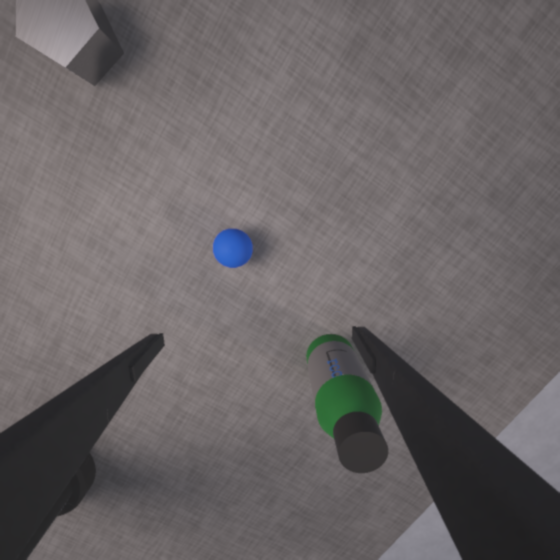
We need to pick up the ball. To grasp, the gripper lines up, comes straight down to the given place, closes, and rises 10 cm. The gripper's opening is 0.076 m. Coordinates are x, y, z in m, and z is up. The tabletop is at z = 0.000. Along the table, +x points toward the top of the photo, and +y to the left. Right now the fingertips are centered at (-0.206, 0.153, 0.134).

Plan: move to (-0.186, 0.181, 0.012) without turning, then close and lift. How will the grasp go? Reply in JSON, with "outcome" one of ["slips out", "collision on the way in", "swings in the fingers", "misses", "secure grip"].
{"outcome": "secure grip"}

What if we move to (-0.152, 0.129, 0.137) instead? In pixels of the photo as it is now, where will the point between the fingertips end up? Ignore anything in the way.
(322, 198)

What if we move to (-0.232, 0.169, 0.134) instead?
(220, 393)
